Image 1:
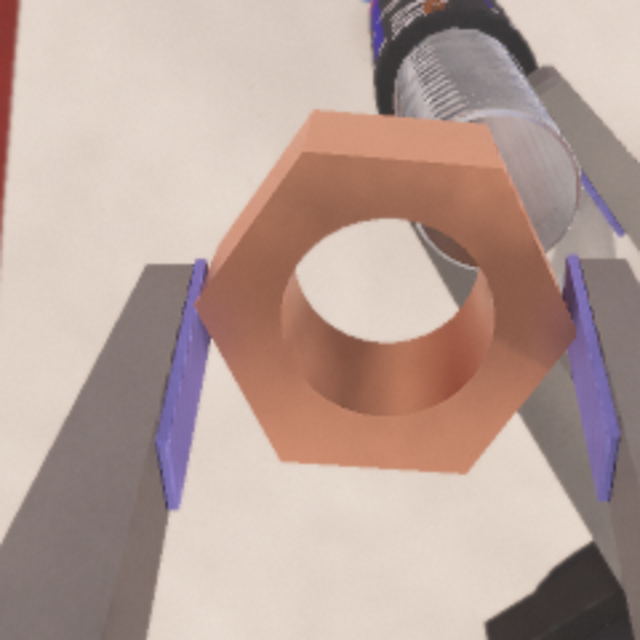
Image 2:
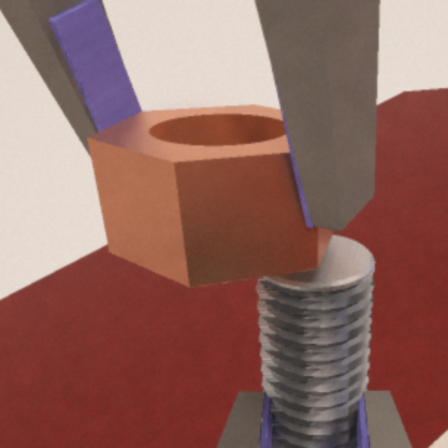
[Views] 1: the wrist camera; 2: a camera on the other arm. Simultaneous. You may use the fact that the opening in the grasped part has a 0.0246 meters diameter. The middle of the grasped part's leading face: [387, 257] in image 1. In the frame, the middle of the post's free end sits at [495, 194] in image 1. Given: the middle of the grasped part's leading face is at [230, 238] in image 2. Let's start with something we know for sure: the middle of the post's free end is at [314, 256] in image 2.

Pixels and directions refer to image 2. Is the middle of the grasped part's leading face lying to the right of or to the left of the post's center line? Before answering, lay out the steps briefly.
Leading end at [230, 238], post at [314, 256]
Gap along the axis ≈ 2.7 mm
Pushed straight on, it lands at [231, 251]
Its miss has a component of 83.4 px left
Scale that way ≈ 5.17 px/mm
Offset = 83.4 / 5.17 = 16.1 mm
Final answer: Left
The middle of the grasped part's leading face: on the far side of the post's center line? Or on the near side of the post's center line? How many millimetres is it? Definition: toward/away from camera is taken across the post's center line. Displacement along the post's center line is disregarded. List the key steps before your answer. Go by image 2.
Image 2: leading end at [230, 238], post at [314, 256]
Image 1: leading end at [387, 257], post at [495, 194]
Let g be the gap along the axis, d the offset away from image 2's camera, and s the offset to the right in image 2
s ≈ -16.1 mm
In image 2 it looks 3.4 mm out along the axis: 0.9 g + 0.43 d + 0.03 s = 3.4
In image 1 it looks 3.0 mm out along the axis: 0.35 g - 0.88 d - 0.31 s = 3.0
Solving: g = 2.7 mm, d = 3.3 mm
Final answer: Far side, 3.3 mm
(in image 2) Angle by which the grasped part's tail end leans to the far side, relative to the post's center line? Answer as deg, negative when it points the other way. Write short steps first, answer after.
Leading end at [230, 238]
20 mm back along its center line: [221, 130]
If it were straight, that would be at [220, 131]
The difference has a component of 1.3 px to the far side
At about 1.58 px/mm, that's 1.3 / 1.58 = 0.8 mm
Its tail end leans asin(0.8 / 20) = 2° that way, so its leading end points to the near side
Final answer: 2
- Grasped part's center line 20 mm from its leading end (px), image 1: [388, 318]
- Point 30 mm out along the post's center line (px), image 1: [529, 286]
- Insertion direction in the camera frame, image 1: [-0.06, -0.30, 0.95]
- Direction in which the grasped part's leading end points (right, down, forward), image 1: [-0.04, -0.27, 0.96]
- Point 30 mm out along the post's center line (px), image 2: [314, 91]
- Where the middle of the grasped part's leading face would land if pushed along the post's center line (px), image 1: [386, 249]
